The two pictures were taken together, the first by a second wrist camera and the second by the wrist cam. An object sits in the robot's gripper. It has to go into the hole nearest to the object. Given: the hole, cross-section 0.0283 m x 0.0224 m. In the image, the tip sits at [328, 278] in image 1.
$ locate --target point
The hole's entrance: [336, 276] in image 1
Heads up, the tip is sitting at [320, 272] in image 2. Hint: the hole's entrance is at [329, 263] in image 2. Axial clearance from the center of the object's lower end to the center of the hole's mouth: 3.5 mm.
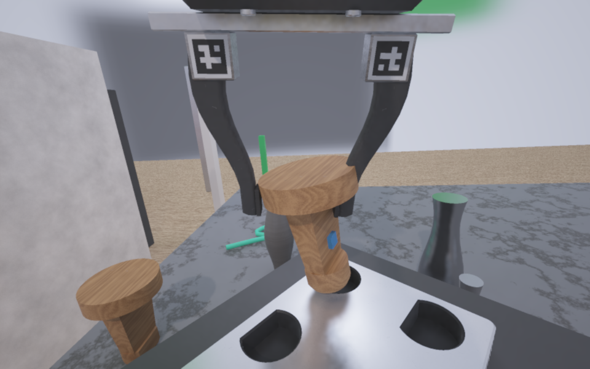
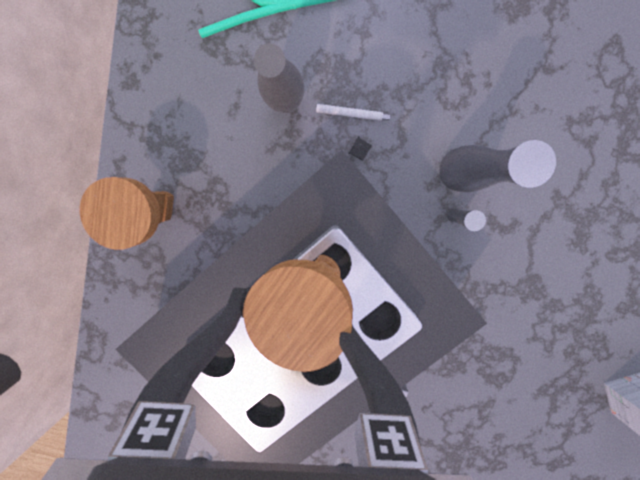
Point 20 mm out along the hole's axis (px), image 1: [336, 249]
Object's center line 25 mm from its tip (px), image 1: [321, 243]
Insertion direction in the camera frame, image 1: [0.06, 0.95, 0.30]
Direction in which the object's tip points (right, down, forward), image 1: [0.21, 0.92, 0.32]
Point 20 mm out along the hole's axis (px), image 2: [330, 272]
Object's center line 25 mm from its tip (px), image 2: [313, 285]
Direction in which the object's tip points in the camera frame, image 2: [0.17, -0.16, 0.97]
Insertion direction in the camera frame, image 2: [0.02, -0.15, 0.99]
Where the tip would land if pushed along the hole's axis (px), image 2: [320, 271]
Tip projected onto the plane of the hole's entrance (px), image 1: [328, 283]

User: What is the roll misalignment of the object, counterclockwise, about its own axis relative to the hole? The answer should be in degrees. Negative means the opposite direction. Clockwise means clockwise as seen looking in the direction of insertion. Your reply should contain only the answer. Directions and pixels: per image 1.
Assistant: 14

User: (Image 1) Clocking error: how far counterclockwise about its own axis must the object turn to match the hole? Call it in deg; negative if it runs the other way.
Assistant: -14

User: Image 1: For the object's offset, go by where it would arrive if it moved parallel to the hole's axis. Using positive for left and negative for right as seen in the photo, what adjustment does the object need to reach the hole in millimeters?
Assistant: -5 mm

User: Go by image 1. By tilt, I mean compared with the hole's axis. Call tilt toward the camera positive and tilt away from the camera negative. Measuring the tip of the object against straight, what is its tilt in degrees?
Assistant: -3°

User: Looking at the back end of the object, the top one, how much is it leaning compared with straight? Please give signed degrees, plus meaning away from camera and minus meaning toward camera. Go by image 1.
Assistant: -3°

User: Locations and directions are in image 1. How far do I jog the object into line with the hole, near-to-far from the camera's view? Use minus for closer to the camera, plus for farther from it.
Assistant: +7 mm

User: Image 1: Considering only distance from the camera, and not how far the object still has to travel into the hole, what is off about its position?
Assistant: It is too close to the camera
